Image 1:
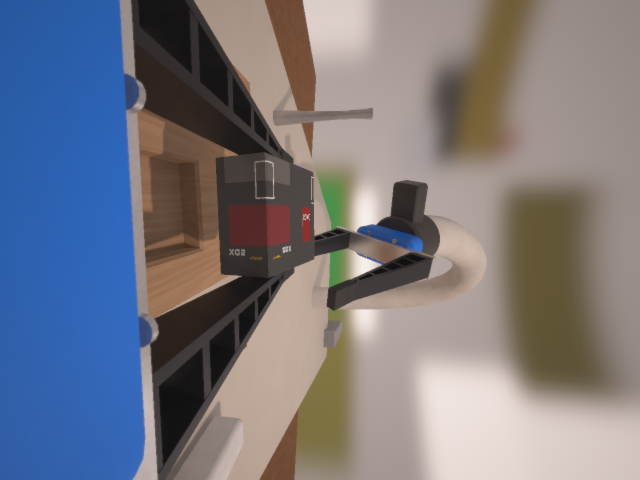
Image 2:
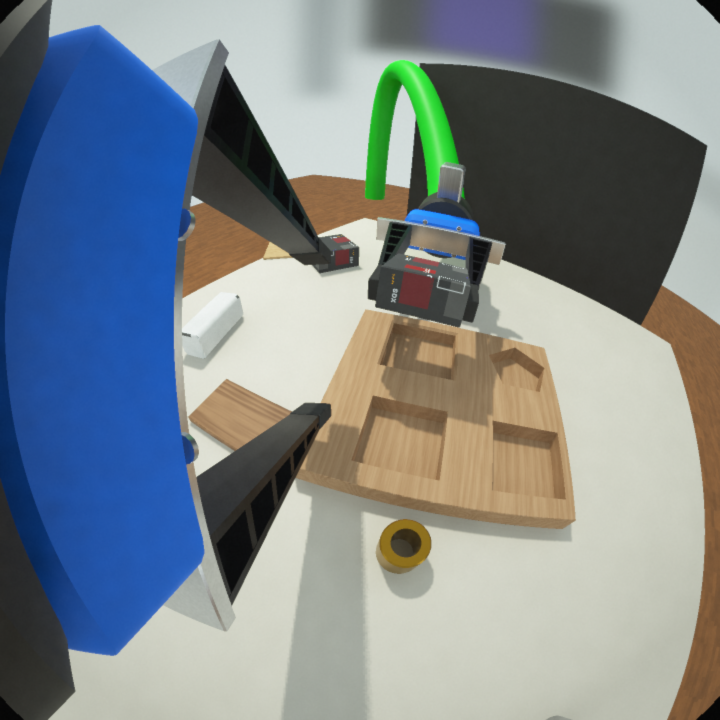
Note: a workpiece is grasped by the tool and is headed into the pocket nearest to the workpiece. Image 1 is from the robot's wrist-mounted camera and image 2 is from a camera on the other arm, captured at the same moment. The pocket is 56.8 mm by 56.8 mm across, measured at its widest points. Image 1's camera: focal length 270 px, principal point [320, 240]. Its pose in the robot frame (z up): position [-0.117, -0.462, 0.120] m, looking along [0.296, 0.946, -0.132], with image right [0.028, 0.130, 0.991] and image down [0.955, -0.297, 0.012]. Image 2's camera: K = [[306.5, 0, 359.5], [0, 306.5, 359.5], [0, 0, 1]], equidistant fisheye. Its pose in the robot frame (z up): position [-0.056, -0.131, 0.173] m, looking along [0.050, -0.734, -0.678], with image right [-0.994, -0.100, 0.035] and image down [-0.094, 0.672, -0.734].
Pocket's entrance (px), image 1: [171, 206]
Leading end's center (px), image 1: [251, 217]
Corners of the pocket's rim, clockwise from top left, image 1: [123, 143], [197, 162], [202, 248], [135, 267]
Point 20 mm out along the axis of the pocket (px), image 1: [204, 206]
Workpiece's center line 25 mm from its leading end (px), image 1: [290, 216]
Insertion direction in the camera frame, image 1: [-0.99, -0.01, 0.13]
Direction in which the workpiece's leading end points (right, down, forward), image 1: [-0.94, -0.02, 0.35]
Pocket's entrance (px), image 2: [421, 347]
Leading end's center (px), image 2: [421, 304]
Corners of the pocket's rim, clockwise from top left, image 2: [394, 321], [456, 334], [453, 378], [380, 362]
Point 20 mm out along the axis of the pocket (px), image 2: [425, 327]
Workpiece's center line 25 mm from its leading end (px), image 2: [428, 271]
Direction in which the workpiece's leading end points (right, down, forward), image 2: [-0.12, 0.85, 0.51]
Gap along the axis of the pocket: 44.0 mm
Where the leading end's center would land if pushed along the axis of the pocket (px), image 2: [413, 351]
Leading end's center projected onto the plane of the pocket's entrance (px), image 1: [180, 216]

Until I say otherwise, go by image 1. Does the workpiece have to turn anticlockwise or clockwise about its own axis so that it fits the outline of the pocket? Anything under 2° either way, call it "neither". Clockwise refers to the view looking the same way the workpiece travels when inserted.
Anticlockwise

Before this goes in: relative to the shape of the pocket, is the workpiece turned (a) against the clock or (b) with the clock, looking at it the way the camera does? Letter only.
b

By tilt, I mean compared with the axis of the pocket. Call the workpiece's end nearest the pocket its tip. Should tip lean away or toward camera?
toward

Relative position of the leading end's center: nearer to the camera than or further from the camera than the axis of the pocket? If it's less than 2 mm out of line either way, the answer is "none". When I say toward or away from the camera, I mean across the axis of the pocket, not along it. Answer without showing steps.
Further

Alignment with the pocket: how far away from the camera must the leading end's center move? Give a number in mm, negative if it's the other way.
-7.6

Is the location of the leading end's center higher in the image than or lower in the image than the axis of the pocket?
Lower

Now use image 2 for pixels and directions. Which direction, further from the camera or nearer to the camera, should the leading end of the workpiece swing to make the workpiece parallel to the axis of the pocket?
Further

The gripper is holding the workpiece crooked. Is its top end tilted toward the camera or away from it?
away

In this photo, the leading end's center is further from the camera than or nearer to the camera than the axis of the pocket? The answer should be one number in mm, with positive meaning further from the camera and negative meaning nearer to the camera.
-7.4

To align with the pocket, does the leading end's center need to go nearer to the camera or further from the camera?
Further

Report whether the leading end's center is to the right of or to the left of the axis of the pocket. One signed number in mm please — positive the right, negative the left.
-6.0

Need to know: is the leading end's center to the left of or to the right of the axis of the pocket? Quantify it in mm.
Left, 6.0 mm
